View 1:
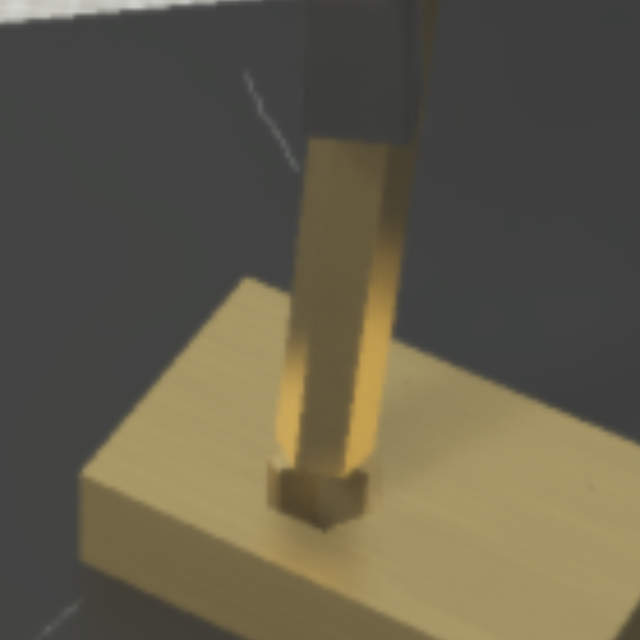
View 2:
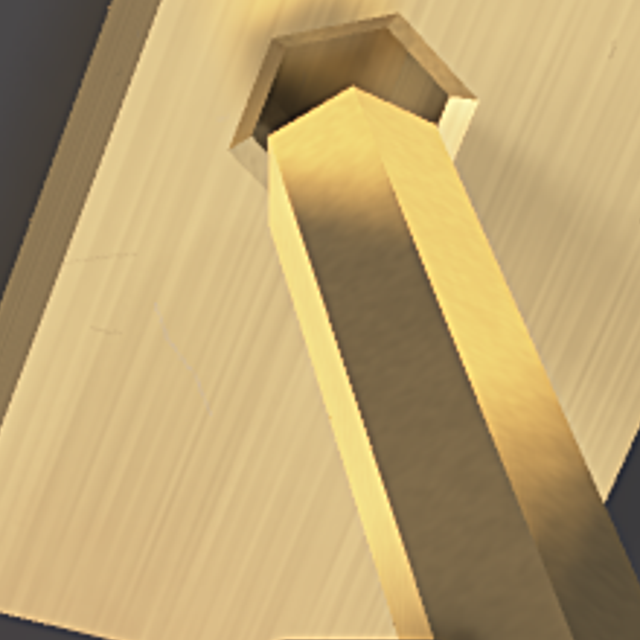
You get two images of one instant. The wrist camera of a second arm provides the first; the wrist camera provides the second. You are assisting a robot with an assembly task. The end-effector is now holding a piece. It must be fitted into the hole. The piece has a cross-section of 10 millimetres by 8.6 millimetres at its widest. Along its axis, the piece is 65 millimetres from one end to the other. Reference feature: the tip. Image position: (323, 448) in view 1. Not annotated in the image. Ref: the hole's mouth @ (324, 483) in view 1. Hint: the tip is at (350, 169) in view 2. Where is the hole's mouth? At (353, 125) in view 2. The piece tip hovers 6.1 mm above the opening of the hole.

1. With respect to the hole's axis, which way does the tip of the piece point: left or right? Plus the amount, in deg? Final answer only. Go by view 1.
Left, 1.4°
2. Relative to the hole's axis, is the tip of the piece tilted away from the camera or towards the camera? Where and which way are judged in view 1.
Towards
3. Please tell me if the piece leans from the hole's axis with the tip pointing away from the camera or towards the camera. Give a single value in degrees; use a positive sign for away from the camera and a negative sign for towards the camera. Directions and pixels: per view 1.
-2.4
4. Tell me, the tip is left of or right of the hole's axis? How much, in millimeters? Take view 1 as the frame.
0 mm
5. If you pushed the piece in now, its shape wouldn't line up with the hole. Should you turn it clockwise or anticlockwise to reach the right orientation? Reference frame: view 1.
Turn it clockwise.
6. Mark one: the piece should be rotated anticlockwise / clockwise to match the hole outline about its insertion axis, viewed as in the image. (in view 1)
clockwise
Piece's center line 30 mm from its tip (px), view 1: (353, 216)
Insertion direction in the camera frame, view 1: [-0.02, 0.65, 0.76]
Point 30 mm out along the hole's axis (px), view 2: (436, 401)
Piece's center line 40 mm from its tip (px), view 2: (515, 610)
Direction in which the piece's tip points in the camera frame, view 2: [-0.17, -0.42, 0.89]
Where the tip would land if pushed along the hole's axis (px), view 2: (336, 120)
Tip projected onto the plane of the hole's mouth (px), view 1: (319, 489)
